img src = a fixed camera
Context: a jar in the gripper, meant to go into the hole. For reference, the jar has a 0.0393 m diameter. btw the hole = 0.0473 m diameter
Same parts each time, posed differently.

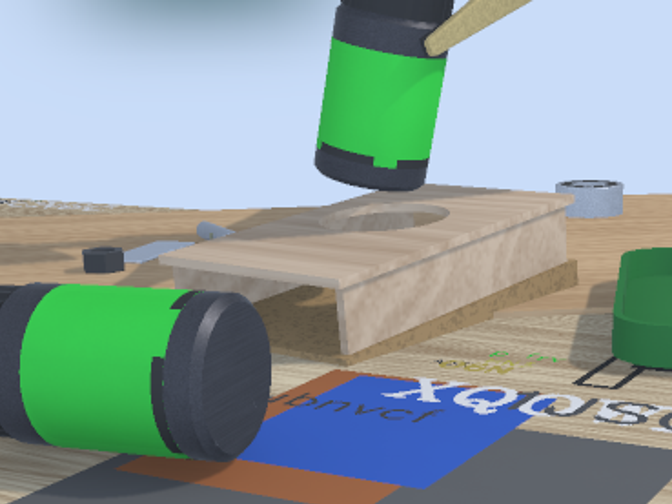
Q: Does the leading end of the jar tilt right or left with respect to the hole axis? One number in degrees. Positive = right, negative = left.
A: -14
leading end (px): (368, 178)

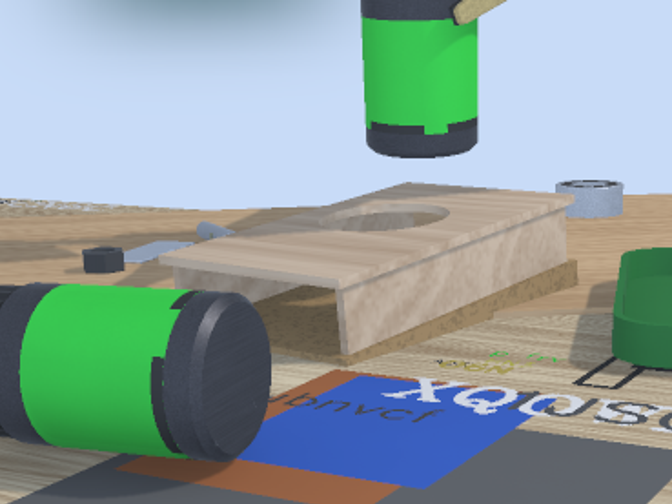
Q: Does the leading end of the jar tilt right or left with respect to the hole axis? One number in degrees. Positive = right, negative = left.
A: -2
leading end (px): (422, 147)

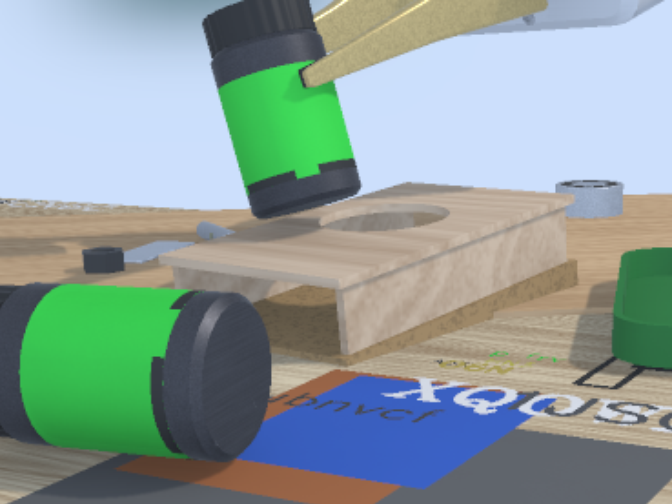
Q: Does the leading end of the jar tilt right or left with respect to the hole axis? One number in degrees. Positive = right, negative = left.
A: 10
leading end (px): (308, 206)

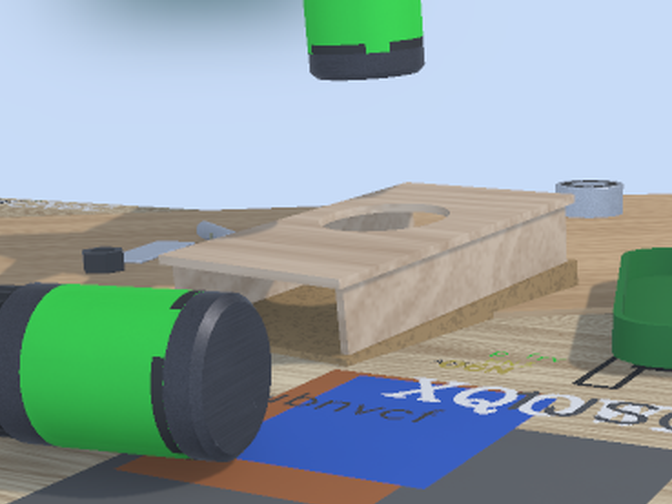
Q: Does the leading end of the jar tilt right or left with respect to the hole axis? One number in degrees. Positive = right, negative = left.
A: 0
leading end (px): (367, 74)

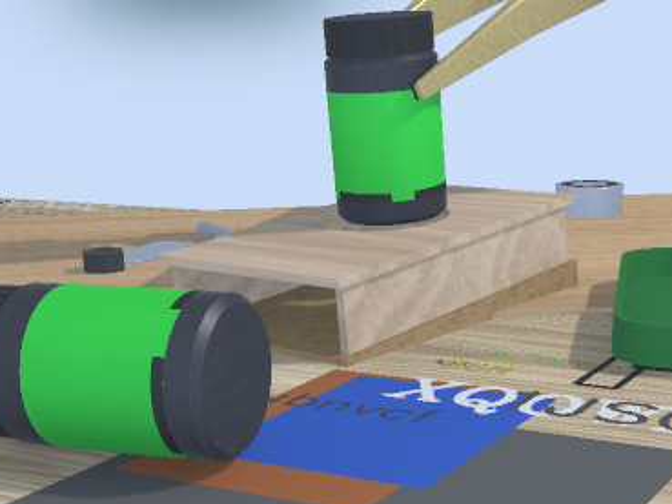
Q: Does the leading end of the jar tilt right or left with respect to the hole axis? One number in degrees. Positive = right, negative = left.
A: 0
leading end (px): (392, 214)

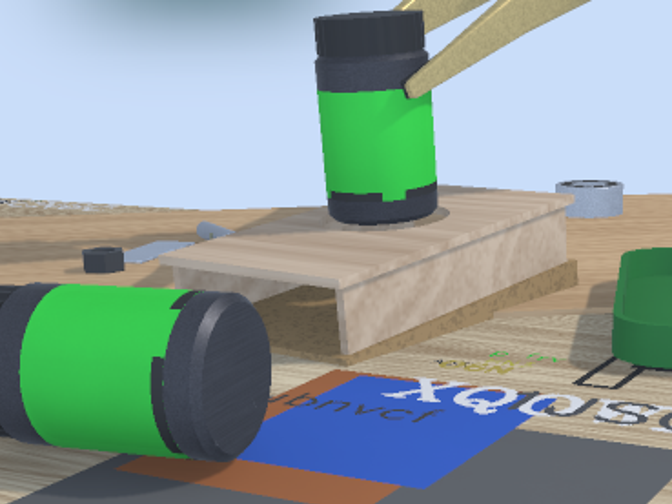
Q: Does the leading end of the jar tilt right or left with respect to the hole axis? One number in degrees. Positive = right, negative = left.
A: 0
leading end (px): (383, 214)

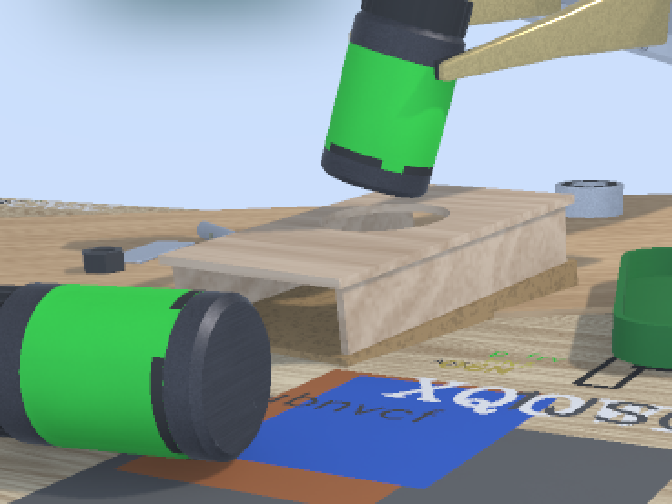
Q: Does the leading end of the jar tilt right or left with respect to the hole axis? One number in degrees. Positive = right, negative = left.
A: -19
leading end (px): (372, 182)

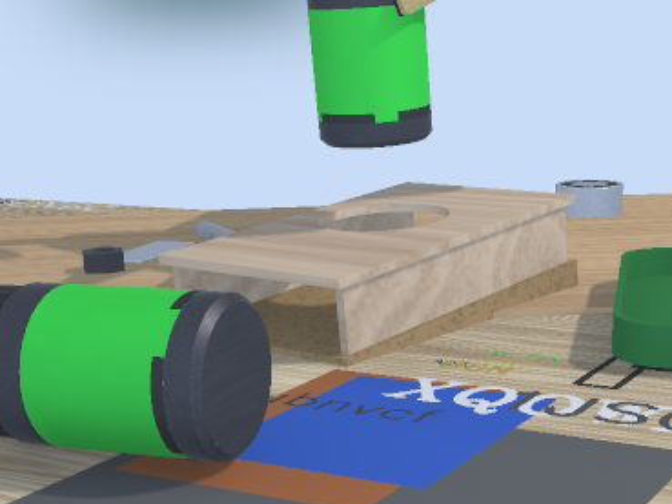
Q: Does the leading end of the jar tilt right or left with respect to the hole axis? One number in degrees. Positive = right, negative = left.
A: 0
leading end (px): (376, 139)
